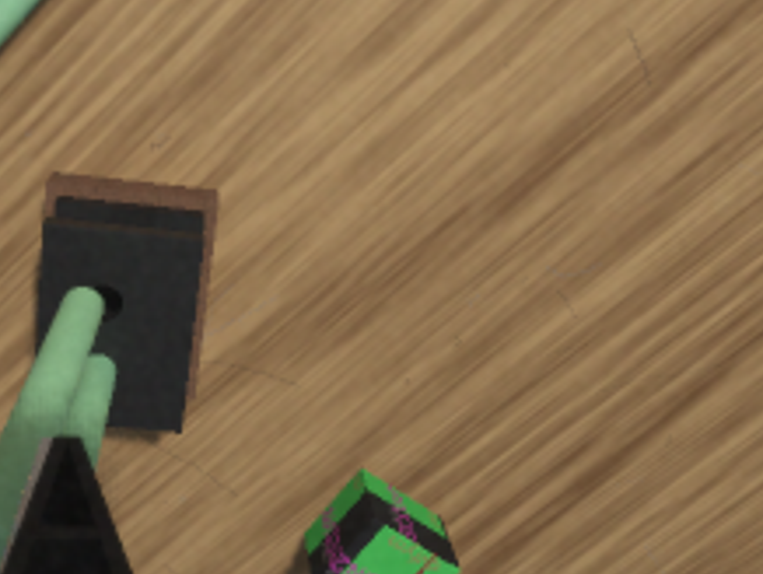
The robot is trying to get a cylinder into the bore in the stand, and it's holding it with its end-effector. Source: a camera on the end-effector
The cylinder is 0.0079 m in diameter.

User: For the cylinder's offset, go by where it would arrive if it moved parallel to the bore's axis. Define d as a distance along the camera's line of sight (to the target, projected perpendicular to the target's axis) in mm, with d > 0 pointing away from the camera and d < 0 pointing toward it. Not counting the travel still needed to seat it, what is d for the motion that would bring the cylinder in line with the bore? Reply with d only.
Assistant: 4

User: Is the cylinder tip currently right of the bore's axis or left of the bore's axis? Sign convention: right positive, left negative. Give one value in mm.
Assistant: -3

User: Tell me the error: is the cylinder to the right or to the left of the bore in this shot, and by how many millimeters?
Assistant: To the left, 3 millimeters

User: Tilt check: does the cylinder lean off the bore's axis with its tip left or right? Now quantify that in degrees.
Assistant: Right, 1°

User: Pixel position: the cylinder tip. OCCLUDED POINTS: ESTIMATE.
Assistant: [83, 304]

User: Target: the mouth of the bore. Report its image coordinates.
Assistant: [103, 303]

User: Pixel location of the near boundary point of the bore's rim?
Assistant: [108, 286]

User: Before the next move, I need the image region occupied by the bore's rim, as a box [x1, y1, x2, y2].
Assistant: [83, 285, 122, 321]

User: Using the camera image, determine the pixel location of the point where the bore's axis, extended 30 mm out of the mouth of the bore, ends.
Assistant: [83, 371]

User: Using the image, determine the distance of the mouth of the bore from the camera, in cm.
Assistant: 18.9 cm

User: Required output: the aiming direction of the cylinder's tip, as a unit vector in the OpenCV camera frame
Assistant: [0.03, -0.33, 0.94]

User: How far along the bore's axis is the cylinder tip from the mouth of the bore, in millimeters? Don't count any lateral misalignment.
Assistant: 12 mm

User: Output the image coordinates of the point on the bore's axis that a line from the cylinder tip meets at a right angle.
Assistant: [95, 328]

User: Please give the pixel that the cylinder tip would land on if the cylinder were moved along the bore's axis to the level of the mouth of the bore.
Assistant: [91, 280]
